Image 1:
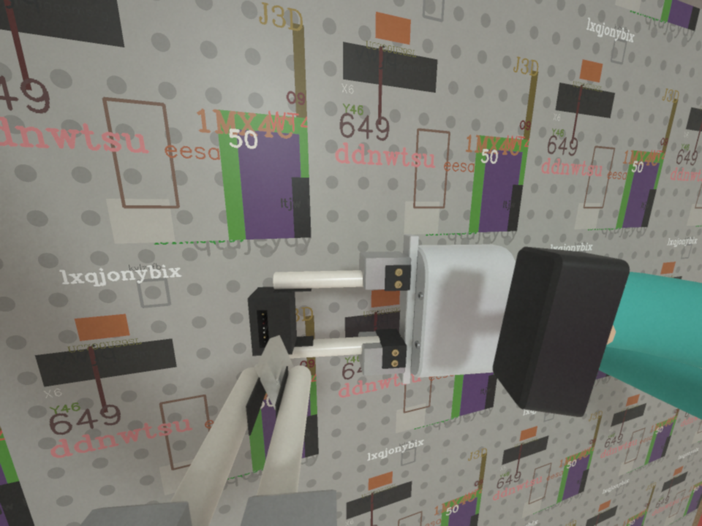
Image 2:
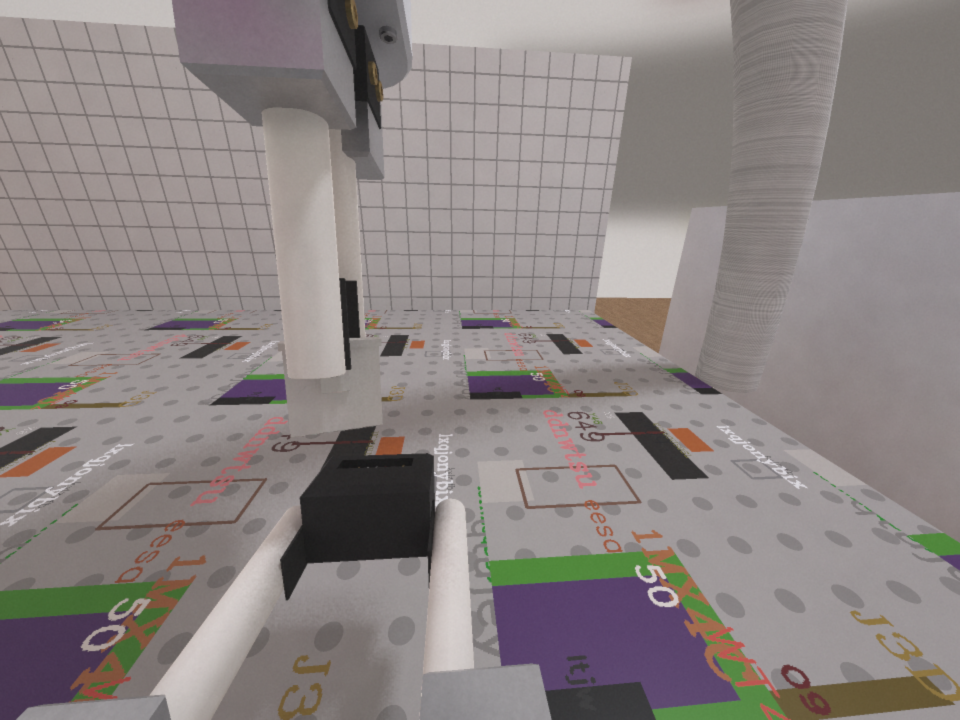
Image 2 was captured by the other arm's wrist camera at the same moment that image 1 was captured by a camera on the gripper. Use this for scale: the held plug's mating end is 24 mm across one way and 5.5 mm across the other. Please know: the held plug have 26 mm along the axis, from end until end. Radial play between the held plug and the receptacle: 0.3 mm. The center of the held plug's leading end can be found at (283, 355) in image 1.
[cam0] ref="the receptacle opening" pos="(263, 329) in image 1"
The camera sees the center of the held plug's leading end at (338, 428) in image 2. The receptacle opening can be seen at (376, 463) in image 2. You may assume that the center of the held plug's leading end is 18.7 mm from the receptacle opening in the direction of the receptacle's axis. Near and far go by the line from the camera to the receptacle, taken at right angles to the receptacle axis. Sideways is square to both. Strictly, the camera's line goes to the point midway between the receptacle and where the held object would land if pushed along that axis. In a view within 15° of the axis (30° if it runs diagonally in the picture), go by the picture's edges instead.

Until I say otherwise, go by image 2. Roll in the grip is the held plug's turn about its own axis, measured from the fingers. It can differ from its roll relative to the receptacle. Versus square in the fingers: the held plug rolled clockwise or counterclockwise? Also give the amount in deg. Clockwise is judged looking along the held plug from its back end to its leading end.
19 deg counterclockwise
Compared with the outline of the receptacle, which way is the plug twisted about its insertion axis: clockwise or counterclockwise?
It's twisted counterclockwise.
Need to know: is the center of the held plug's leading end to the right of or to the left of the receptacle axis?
left
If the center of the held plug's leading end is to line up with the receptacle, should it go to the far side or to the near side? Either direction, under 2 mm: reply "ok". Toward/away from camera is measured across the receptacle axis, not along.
far side
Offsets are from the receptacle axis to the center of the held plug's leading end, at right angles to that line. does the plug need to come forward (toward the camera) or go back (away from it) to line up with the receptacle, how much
back, 13 mm
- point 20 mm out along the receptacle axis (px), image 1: (252, 347)
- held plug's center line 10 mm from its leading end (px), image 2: (336, 394)
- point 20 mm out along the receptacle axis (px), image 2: (373, 407)
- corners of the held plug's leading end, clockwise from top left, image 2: (292, 431), (380, 419), (382, 425), (290, 438)
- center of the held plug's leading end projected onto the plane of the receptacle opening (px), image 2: (343, 487)
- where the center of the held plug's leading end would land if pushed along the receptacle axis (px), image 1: (289, 338)
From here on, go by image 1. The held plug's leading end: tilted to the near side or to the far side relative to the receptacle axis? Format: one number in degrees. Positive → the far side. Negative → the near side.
0
